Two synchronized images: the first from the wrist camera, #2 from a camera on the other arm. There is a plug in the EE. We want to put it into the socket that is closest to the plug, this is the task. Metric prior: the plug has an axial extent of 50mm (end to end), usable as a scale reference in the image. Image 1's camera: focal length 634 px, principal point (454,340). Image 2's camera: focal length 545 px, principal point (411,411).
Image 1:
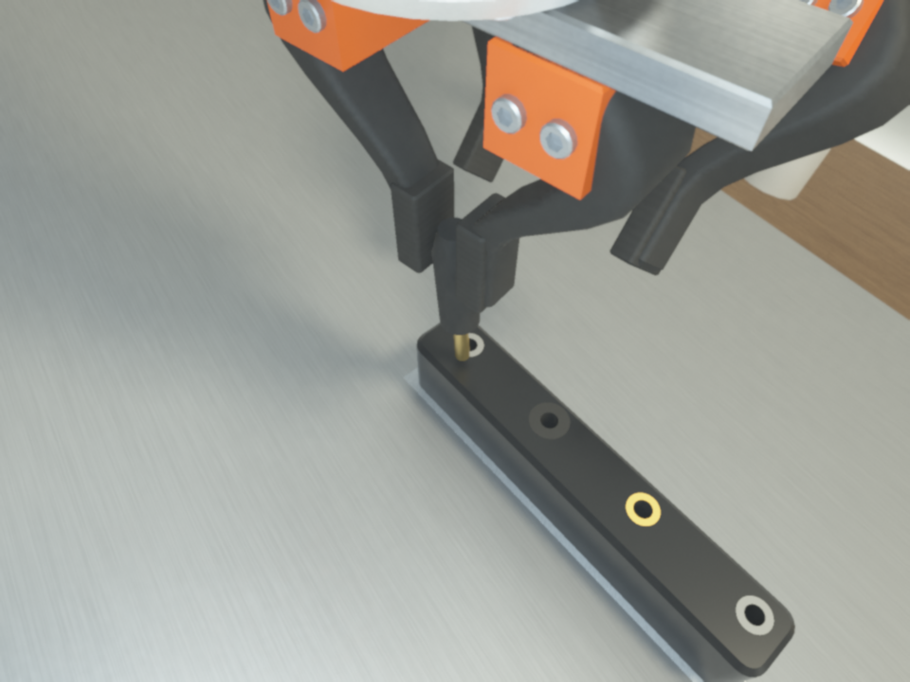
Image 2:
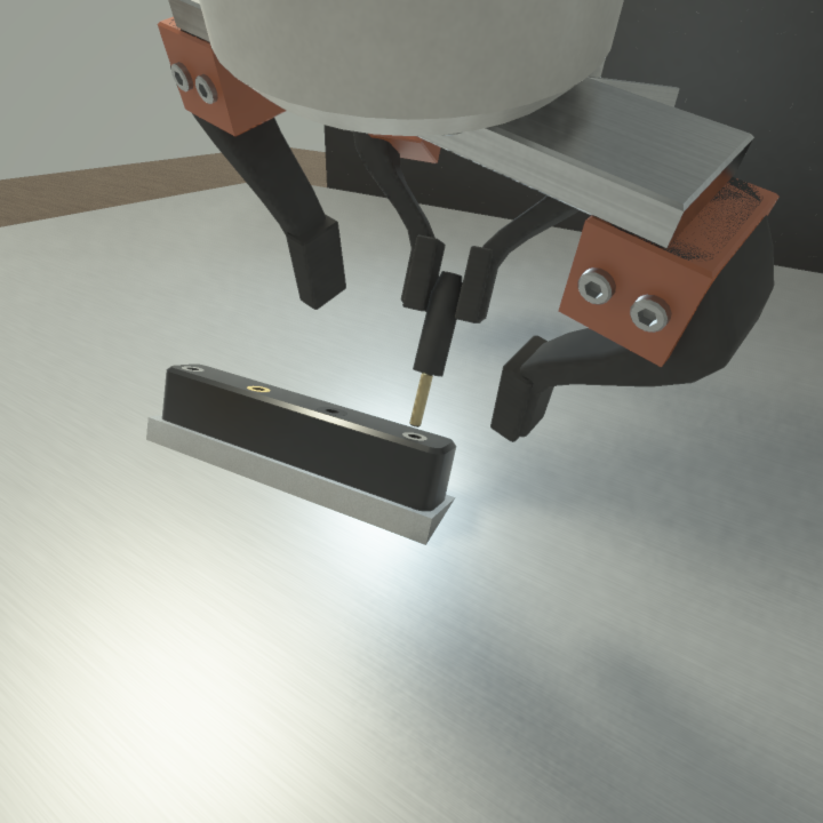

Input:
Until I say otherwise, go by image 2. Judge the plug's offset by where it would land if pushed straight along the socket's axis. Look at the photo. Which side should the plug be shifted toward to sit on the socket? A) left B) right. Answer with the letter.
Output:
B
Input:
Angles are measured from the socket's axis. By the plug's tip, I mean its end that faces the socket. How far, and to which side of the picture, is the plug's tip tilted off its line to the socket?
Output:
2° to the left
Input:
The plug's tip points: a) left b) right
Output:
a
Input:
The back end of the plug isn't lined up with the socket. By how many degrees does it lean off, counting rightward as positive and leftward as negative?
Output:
+2°
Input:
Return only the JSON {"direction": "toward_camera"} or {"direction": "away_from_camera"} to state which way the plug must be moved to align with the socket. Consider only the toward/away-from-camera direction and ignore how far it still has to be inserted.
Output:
{"direction": "toward_camera"}
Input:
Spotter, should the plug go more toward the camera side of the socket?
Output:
Yes
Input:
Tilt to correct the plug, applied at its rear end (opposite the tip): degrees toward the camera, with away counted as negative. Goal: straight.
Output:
4°
